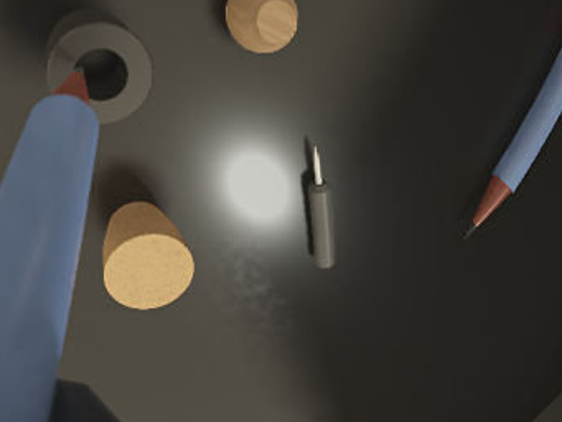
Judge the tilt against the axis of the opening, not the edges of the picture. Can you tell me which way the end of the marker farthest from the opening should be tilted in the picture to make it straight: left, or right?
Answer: Right
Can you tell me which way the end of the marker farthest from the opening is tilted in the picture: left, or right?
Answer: Left
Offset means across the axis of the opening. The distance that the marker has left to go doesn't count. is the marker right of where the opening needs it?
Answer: no
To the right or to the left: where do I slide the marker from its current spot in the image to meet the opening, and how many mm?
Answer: To the right, 5.8 mm
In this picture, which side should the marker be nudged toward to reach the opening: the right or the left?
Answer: It should be nudged toward the right.
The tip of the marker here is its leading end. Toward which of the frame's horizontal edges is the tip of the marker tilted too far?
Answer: Toward the top edge
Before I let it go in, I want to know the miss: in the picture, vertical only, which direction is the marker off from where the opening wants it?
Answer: Up
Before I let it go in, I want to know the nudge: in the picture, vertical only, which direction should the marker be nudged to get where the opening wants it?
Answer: Down
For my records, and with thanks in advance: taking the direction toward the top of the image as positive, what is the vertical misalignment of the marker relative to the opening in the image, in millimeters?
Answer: +2.1 mm
